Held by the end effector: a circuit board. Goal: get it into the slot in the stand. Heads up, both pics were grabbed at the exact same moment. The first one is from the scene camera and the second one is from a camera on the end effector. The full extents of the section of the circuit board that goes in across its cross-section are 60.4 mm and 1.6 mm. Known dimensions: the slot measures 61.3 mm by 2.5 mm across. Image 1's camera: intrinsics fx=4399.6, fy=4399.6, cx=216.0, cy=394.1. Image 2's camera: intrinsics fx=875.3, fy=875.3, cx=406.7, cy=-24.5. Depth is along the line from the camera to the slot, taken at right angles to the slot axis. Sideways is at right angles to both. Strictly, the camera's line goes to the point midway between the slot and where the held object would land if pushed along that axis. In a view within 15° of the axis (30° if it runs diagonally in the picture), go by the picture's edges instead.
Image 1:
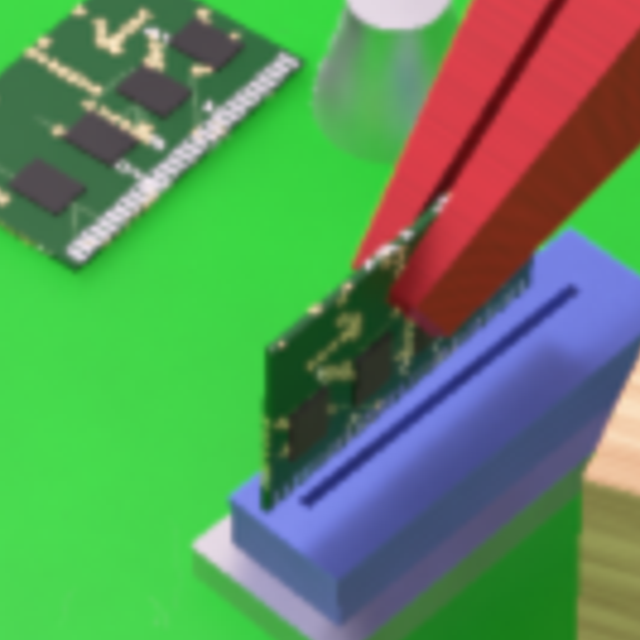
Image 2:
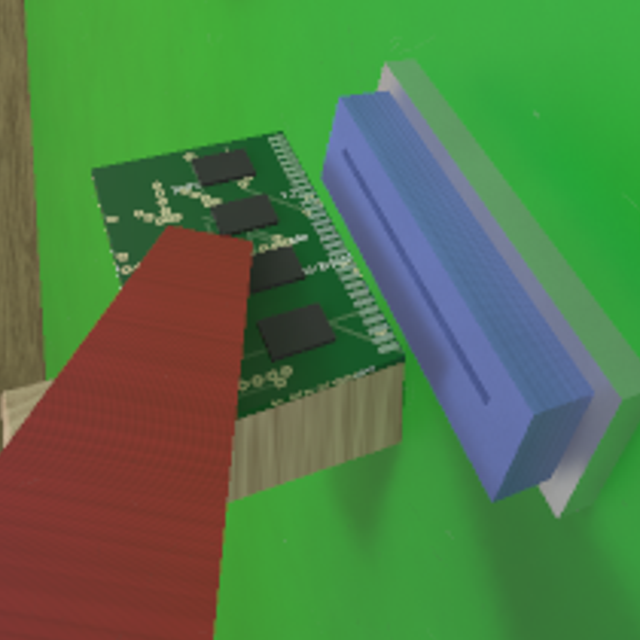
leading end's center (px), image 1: (397, 396)
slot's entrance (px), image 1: (441, 393)
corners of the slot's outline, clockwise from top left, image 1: (297, 499), (569, 283), (580, 291), (309, 508)
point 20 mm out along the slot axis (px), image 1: (441, 309)
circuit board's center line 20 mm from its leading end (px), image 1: (403, 315)
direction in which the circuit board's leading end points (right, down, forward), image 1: [-0.01, 0.60, 0.80]
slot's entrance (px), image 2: (405, 259)
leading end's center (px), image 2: (335, 230)
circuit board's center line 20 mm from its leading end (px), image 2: (234, 257)
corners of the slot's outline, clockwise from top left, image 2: (344, 146), (489, 397), (485, 406), (342, 155)
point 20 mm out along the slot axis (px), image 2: (306, 282)
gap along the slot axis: 10 mm
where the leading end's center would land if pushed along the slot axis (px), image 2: (380, 221)
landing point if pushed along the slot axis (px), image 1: (398, 436)
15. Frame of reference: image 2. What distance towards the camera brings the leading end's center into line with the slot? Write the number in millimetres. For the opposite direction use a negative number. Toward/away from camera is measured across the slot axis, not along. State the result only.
+8
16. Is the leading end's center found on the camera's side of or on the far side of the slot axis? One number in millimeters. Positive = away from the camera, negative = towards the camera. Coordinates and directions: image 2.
+8
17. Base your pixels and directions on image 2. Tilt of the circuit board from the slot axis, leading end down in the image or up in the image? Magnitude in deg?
3° up
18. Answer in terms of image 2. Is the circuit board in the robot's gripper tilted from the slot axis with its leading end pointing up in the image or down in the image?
up
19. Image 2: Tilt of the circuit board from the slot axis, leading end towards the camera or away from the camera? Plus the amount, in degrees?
3° towards
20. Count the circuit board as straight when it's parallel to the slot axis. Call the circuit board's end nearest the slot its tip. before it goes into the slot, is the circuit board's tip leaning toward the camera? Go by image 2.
yes
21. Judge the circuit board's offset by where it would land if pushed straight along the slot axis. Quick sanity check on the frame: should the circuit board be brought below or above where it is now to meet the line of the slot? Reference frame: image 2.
Below
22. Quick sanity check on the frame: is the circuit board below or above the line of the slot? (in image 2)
Above
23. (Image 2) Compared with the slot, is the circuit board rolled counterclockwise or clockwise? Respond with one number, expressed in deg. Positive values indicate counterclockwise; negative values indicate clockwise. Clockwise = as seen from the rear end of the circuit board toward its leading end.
+3
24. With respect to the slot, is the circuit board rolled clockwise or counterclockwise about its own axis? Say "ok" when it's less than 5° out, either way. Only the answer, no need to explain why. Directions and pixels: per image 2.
ok
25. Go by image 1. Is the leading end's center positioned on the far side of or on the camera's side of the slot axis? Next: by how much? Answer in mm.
8 mm to the camera's side
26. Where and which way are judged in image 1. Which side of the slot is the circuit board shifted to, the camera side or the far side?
The camera side, 8 mm.
